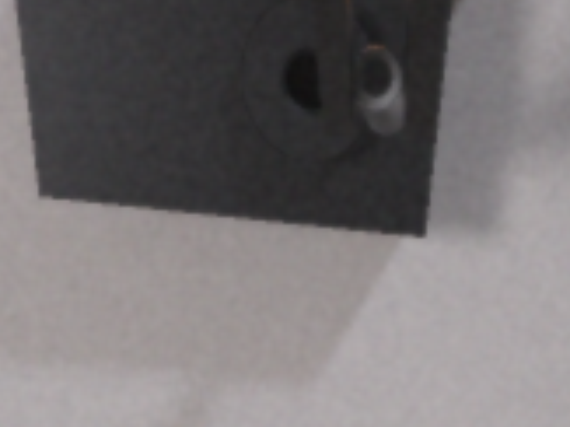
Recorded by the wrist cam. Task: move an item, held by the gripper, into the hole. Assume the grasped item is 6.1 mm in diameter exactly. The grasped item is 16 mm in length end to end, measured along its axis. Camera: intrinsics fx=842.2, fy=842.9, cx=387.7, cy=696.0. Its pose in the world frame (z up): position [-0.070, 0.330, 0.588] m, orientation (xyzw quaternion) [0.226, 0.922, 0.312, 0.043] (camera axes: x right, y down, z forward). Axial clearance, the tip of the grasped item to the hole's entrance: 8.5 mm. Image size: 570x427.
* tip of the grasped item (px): [386, 107]
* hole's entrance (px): [309, 82]
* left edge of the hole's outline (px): [286, 82]
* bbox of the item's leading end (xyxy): [364, 79, 409, 134]
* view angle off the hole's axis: 0.9°
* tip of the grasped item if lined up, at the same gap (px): [308, 83]
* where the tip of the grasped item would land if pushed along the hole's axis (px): [383, 105]
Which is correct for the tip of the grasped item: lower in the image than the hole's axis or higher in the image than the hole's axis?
lower
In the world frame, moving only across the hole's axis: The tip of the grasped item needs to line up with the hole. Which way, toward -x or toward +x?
+x
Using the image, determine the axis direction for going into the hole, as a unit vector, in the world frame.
[0.00, 0.00, -1.00]
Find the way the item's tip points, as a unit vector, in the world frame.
[-0.03, 0.25, -0.97]
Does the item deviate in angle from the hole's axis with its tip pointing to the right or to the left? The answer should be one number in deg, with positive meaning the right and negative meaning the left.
7.9
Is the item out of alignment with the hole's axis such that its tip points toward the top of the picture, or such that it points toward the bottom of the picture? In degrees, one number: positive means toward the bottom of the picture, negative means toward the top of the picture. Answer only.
11.9
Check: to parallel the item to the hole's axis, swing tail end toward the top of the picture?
no
